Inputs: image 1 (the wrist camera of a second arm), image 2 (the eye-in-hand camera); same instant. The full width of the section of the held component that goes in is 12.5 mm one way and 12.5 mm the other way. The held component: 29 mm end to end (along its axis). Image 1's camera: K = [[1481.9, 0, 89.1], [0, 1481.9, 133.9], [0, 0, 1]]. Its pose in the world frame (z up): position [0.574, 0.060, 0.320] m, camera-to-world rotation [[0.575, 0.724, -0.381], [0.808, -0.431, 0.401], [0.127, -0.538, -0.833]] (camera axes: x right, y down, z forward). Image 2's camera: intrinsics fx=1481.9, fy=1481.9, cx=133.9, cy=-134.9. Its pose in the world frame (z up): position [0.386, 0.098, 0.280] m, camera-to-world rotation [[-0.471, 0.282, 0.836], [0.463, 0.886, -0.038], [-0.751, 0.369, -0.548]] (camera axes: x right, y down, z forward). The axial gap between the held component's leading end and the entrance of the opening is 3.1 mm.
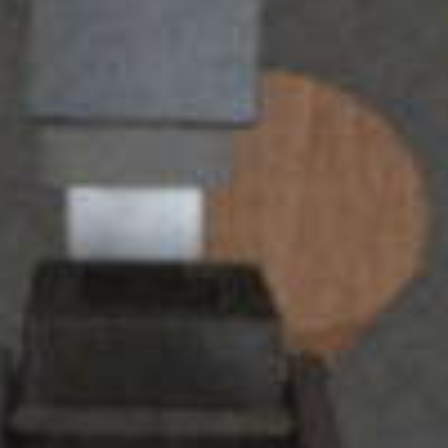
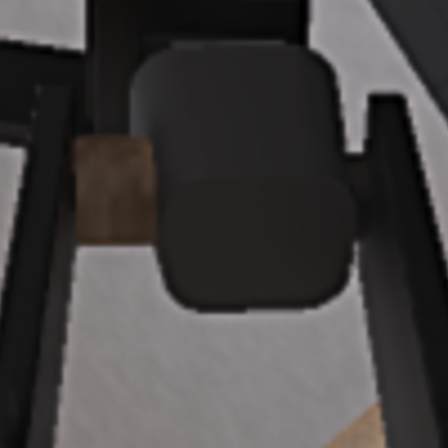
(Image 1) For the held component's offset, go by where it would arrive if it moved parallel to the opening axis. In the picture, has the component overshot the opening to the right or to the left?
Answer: It has overshot to the left.

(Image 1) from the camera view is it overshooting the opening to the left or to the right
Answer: to the left

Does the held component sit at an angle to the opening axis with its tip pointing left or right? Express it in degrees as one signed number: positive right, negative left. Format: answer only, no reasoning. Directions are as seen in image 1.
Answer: 0

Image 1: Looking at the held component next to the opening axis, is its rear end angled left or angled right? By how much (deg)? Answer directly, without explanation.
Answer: 0°

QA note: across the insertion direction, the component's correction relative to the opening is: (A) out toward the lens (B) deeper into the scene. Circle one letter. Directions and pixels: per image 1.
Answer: A

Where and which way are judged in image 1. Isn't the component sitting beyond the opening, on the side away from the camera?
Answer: Yes

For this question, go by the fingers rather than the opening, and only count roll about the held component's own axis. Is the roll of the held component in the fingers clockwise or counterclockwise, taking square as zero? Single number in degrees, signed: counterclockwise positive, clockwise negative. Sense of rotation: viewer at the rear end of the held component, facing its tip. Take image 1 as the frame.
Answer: 0
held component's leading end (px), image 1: (133, 250)
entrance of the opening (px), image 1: (150, 287)
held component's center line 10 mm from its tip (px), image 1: (134, 151)
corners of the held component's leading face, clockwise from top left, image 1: (75, 240), (188, 241), (195, 260), (72, 259)
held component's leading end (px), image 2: (226, 87)
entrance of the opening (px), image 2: (199, 85)
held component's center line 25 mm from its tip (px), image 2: (254, 222)
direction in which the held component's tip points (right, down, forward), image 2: [-0.05, -0.39, 0.92]
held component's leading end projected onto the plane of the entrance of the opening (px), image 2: (224, 72)
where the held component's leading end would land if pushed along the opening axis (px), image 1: (132, 280)
